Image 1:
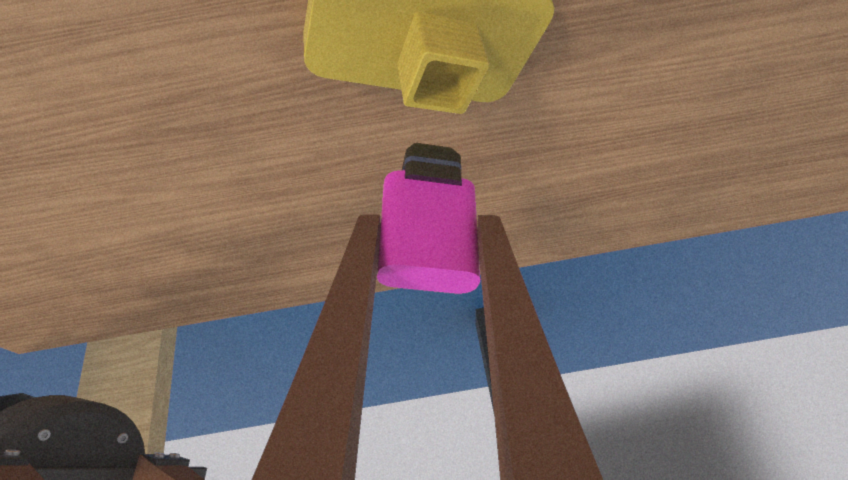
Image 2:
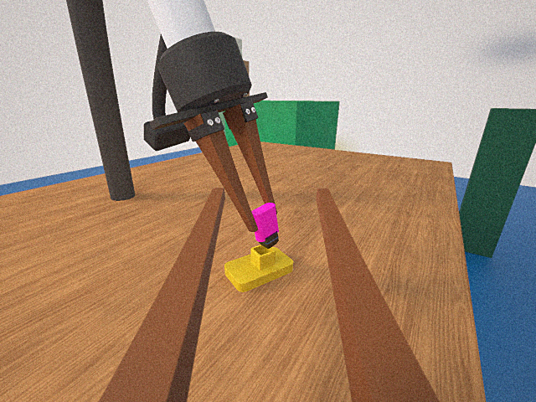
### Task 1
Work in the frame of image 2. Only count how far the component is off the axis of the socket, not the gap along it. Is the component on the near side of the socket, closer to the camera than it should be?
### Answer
Yes

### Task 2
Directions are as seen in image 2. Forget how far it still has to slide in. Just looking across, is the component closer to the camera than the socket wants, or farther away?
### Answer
closer

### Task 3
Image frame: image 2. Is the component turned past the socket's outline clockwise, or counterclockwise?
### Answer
counterclockwise

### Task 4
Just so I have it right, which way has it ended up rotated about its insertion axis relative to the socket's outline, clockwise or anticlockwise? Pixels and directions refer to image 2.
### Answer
Anticlockwise

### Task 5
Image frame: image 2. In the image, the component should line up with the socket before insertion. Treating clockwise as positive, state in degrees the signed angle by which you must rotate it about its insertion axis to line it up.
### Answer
+8°

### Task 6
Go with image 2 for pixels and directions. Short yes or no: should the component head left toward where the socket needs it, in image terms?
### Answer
Yes

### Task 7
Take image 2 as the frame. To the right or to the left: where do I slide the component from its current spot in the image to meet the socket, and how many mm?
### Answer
To the left, 6.5 mm

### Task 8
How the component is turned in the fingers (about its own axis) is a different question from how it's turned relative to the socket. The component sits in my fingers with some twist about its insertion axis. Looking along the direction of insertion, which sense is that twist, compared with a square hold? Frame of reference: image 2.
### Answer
Clockwise

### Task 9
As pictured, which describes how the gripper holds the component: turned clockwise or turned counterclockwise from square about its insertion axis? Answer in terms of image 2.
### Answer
It's held turned clockwise from square.

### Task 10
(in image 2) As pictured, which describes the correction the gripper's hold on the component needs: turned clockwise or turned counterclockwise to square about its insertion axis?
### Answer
It needs to be turned counterclockwise.

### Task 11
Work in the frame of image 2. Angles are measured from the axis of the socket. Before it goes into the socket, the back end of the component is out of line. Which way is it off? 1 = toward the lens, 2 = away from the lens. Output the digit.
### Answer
1

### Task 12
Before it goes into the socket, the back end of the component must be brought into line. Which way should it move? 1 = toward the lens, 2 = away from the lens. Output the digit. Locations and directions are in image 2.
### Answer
2

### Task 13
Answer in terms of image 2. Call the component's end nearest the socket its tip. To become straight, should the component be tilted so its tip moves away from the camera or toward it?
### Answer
It should be tilted so its tip moves toward the camera.

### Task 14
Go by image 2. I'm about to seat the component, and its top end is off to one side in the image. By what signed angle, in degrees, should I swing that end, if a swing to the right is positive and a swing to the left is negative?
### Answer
8°

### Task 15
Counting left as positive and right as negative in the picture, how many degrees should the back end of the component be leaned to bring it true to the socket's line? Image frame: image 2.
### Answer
-8°

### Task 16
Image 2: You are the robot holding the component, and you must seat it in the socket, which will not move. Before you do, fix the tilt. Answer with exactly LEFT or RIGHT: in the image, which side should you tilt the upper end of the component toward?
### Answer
RIGHT
